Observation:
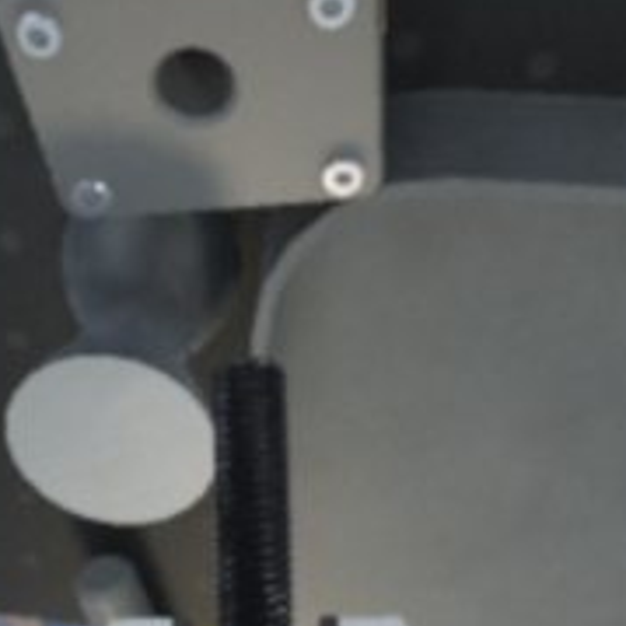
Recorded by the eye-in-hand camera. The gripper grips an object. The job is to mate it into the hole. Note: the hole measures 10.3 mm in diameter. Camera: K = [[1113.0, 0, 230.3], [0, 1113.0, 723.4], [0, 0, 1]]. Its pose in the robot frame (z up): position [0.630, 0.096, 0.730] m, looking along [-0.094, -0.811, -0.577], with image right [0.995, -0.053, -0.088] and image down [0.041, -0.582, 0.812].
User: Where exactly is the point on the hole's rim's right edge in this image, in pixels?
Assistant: (232, 92)

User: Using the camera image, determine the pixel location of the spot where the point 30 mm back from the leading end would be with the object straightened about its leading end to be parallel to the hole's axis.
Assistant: (237, 580)

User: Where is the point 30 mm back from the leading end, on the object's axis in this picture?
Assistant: (254, 594)

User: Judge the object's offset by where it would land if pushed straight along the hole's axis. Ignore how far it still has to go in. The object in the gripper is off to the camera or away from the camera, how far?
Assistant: Away from the camera, 10.8 mm.

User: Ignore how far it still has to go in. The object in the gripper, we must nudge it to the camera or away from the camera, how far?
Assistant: To the camera, 10.8 mm.

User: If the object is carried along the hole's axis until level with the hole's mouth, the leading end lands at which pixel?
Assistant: (262, 163)

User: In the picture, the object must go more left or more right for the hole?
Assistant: More left

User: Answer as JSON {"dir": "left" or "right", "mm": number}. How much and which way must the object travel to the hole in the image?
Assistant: {"dir": "left", "mm": 10.0}

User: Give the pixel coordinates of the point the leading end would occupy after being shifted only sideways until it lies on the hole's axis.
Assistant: (173, 310)

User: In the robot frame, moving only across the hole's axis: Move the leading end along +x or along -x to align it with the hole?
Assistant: -x

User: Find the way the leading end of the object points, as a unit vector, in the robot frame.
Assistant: [-0.08, 0.37, -0.92]

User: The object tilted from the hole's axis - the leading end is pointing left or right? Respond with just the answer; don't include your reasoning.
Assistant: left

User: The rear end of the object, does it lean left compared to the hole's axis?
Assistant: no

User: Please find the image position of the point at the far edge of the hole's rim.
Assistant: (192, 122)

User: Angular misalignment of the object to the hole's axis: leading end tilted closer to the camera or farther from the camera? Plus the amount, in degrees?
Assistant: closer, 8 degrees

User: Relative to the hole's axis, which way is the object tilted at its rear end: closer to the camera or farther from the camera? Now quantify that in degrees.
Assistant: farther, 8 degrees

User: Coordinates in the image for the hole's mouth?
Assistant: (194, 88)

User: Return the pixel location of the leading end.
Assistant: (249, 376)

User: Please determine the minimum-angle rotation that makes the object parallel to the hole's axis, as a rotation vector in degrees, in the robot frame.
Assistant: [-8, -3, -1]

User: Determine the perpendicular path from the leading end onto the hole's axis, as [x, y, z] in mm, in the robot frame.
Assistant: [-8.4, 11.7, 3.0]

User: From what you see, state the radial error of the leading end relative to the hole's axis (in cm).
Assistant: 1.47 cm
